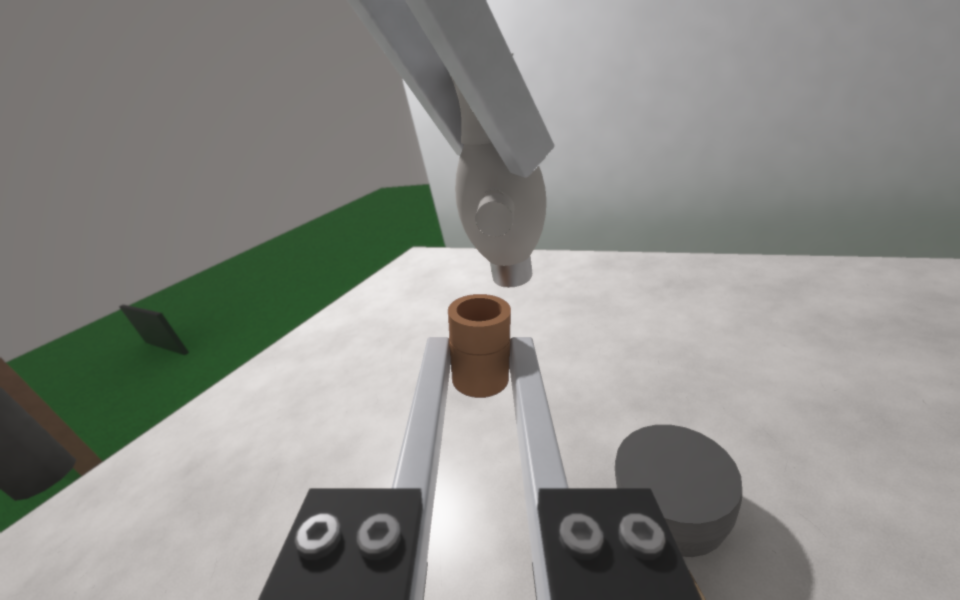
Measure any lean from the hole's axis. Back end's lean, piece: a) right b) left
b
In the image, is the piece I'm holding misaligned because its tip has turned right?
Yes
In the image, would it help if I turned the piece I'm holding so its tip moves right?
No
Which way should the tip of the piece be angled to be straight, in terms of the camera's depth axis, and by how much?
Toward the camera, 4°
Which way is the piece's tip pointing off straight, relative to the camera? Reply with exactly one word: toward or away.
away
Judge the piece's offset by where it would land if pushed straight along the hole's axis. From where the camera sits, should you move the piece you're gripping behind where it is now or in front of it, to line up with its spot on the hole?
In front
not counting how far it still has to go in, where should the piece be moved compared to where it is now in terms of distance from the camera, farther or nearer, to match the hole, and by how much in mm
nearer, 13.6 mm
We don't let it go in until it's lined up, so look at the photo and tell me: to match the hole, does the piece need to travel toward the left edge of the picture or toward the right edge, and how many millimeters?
Toward the left edge, 9.1 mm
